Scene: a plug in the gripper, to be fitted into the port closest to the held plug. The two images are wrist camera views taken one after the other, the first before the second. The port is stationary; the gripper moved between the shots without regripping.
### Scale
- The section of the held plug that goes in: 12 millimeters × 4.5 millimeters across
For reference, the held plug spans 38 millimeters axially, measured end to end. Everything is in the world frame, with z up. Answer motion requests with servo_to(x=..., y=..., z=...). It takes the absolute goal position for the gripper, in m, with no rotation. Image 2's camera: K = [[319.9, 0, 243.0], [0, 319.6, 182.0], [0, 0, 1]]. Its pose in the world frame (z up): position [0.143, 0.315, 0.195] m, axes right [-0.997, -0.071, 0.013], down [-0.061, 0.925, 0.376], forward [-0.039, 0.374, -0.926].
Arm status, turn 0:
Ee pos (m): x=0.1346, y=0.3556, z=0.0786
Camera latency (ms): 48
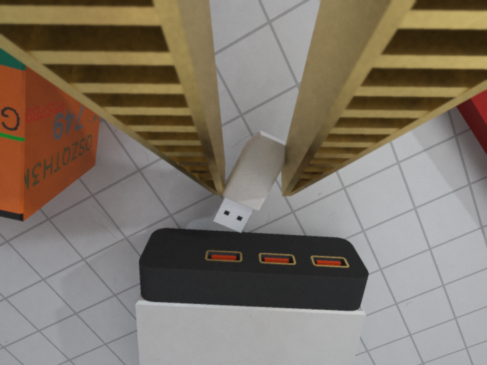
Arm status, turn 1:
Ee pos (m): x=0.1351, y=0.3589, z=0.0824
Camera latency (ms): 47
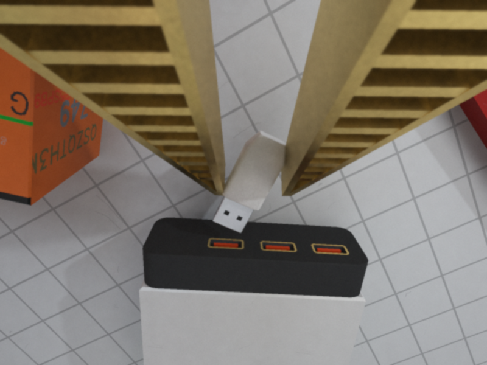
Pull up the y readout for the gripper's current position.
0.3589 m
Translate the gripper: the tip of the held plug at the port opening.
servo_to(x=0.1351, y=0.3675, z=0.0824)
